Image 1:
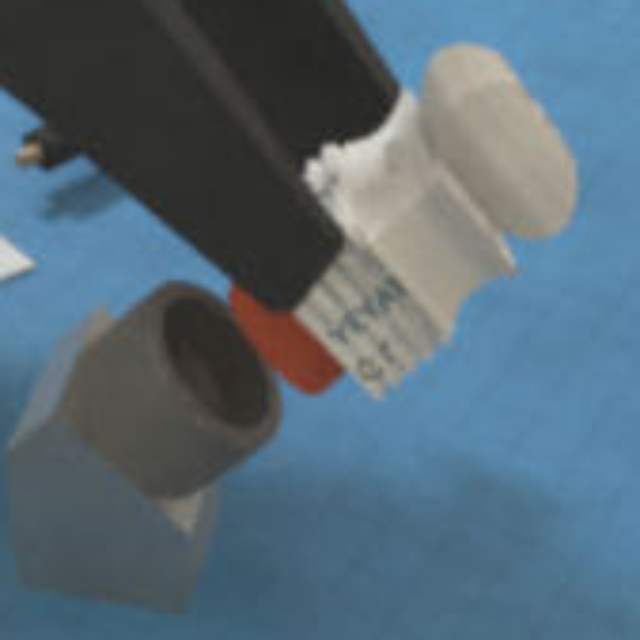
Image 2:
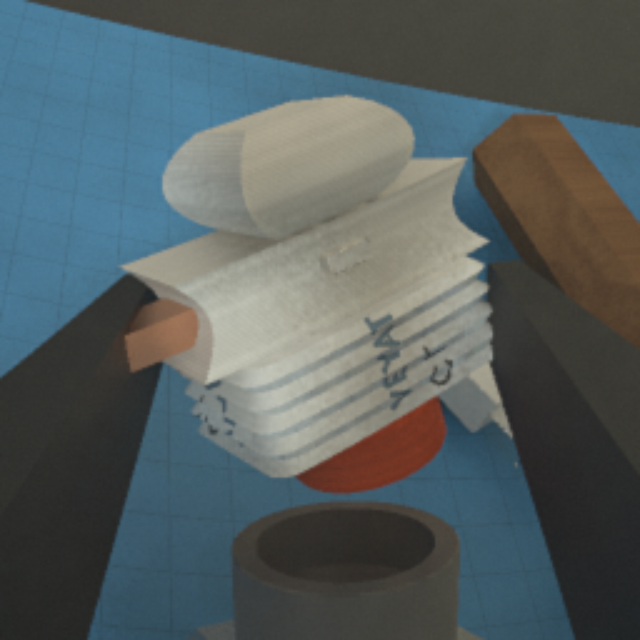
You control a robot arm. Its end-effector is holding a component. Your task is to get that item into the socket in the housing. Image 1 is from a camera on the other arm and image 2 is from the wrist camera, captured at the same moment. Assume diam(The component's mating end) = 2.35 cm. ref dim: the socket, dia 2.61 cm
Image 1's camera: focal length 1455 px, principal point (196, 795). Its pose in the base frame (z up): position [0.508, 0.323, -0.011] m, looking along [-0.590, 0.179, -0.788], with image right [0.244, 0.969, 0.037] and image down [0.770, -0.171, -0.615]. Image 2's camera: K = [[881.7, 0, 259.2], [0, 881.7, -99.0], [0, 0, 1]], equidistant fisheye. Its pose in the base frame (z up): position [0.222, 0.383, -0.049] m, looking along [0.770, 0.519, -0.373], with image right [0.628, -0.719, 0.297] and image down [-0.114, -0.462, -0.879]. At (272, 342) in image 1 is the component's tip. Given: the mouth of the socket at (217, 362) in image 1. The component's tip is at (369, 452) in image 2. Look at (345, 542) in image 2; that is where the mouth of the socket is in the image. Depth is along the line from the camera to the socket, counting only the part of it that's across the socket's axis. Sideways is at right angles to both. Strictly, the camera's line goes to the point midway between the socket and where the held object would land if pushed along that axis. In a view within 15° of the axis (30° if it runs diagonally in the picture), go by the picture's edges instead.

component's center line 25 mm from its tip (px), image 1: (388, 238)
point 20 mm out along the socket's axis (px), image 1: (300, 299)
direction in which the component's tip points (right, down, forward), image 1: [-0.72, 0.53, 0.45]
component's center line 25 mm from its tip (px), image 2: (325, 306)
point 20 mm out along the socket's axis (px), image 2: (343, 422)
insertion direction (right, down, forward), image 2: [0.03, 0.97, -0.26]
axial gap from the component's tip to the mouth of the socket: 13.7 mm
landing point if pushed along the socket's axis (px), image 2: (370, 530)
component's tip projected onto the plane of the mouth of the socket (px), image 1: (216, 385)
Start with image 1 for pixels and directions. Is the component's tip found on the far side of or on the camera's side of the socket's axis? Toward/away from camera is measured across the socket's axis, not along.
camera's side
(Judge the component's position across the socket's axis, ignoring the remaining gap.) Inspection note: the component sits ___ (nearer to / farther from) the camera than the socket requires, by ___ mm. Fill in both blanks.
Nearer to, 4.5 mm
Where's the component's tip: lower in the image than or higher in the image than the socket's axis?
lower
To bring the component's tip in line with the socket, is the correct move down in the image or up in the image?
up
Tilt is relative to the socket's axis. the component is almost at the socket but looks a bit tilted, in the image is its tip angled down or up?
its tip is angled down.
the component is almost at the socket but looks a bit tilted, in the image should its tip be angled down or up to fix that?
its tip should be angled up.
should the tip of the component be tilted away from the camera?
yes
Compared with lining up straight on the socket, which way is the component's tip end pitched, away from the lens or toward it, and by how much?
Toward the lens, 15°
